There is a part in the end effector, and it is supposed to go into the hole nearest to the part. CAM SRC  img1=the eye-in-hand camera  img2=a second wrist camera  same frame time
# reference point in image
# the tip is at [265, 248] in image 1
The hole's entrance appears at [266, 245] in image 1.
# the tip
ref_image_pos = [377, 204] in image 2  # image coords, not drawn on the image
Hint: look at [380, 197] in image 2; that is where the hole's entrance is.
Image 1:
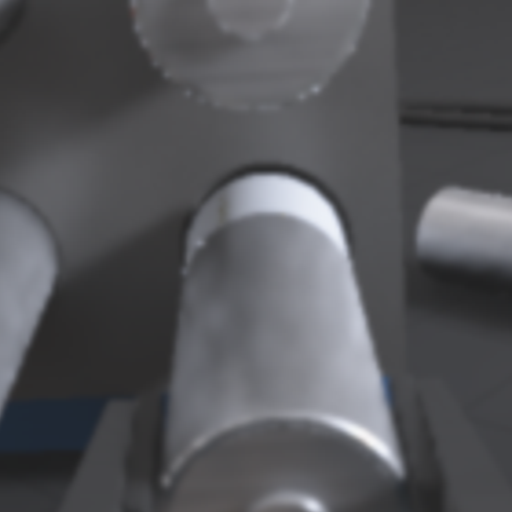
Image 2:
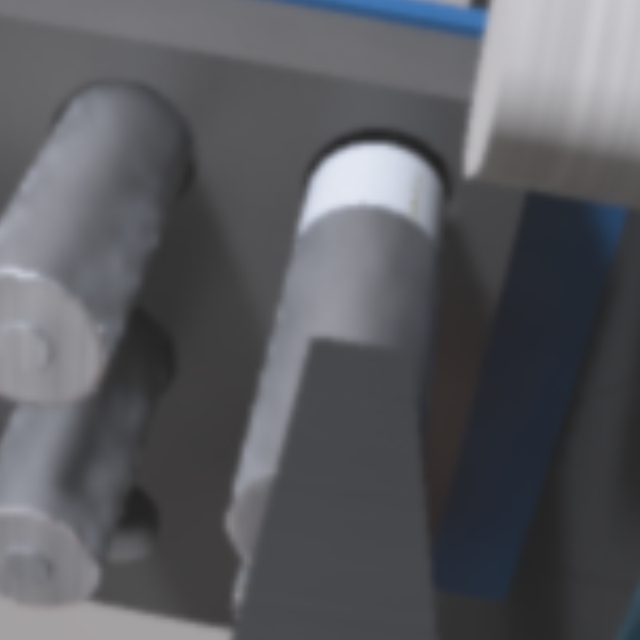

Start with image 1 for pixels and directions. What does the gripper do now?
It's lined up and straight, so slide it straight in.
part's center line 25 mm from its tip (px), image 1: [270, 318]
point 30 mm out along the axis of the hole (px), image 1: [272, 330]
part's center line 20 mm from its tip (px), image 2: [364, 279]
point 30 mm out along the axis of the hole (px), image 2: [361, 312]
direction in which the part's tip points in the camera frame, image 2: [0.05, -0.48, 0.87]
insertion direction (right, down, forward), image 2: [0.05, -0.48, 0.88]
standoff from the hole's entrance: 2.0 mm
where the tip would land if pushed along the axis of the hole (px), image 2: [378, 197]
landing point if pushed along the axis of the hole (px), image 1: [265, 243]
